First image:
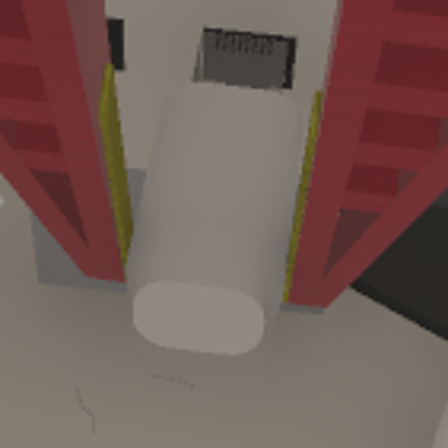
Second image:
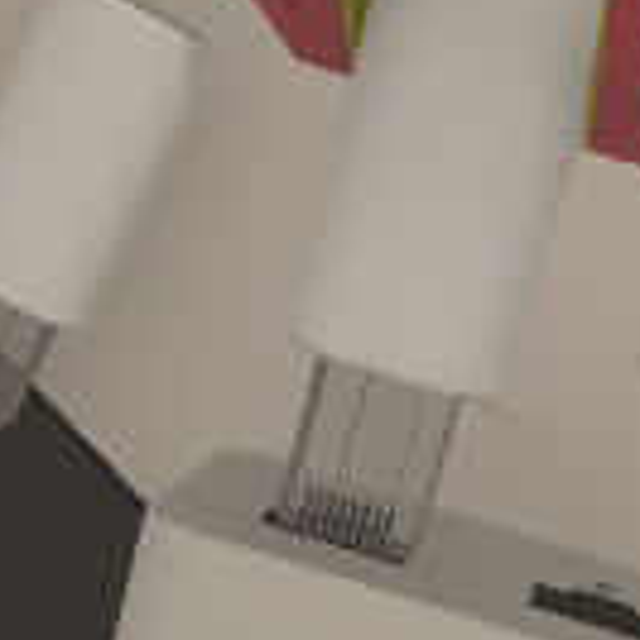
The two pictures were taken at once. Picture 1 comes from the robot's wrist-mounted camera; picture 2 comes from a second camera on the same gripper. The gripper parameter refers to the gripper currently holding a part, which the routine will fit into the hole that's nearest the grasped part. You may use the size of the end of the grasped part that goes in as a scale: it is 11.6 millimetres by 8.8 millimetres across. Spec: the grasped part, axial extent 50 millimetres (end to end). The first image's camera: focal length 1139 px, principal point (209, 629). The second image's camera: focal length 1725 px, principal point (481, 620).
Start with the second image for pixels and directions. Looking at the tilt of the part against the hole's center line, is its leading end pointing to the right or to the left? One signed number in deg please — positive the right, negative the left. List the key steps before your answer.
Leading end at (347, 534)
30 mm back along its center line: (445, 187)
If it were straight, that would be at (445, 187)
The difference has a component of 0.0 px to the right
At about 12.64 px/mm, that's 0.0 / 12.64 = 0.0 mm
Its back end leans asin(0.0 / 30) = 0° that way
So: 0

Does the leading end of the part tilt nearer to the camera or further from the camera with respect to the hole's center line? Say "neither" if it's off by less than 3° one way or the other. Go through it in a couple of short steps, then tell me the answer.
If it were straight, the part would be seen about 74° from end-on
It's seen about 74° from end-on
Its back end leans 74 - 74 = 0°
So: neither

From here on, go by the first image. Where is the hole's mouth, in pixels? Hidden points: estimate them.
(248, 59)

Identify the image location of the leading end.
(243, 58)

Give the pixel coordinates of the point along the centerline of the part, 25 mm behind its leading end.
(222, 177)

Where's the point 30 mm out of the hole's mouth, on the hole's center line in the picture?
(224, 203)

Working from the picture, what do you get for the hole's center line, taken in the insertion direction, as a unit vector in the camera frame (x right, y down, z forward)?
[0.12, -0.85, 0.52]

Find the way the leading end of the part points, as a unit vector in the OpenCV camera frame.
[0.12, -0.85, 0.52]

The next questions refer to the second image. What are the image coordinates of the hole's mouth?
(338, 533)

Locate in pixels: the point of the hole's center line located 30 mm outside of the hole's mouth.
(436, 186)

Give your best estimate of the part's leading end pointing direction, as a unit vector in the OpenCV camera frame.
[-0.28, 0.91, 0.30]

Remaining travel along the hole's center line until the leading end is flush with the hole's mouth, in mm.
0.1 mm

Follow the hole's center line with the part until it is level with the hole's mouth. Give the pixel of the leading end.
(346, 536)

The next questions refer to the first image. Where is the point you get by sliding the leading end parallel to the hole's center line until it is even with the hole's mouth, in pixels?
(243, 58)
